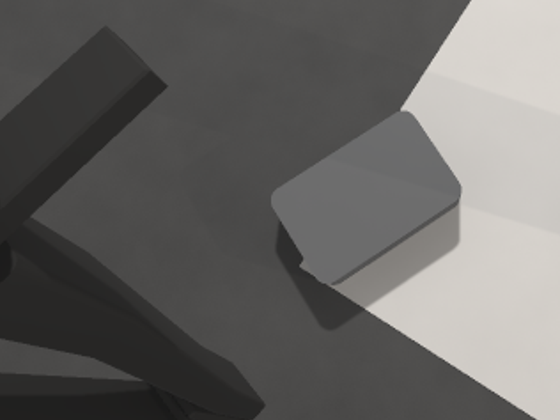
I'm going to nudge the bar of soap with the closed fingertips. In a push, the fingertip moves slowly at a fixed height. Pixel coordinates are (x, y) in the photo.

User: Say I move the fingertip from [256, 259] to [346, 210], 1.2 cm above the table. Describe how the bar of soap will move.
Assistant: It slides along with almost no turn.
